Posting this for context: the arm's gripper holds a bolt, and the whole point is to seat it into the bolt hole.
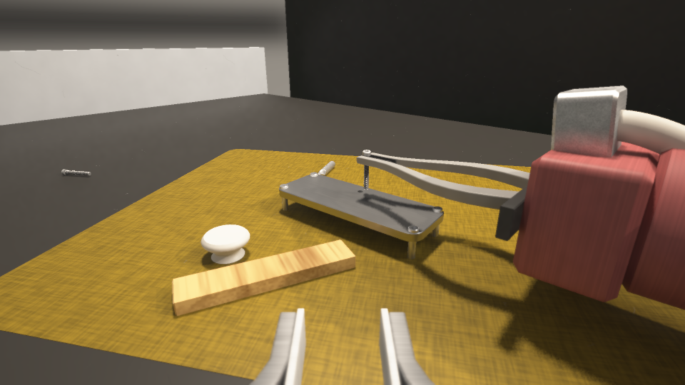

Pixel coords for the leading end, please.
[366, 188]
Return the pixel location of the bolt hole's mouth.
[360, 191]
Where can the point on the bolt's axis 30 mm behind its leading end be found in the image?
[366, 152]
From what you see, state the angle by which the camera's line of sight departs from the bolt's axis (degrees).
63 degrees
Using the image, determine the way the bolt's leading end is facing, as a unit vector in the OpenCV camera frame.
[0.02, 0.89, 0.46]
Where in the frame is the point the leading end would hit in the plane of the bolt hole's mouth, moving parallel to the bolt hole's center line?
[366, 193]
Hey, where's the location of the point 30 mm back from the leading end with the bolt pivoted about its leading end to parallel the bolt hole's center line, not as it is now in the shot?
[367, 151]
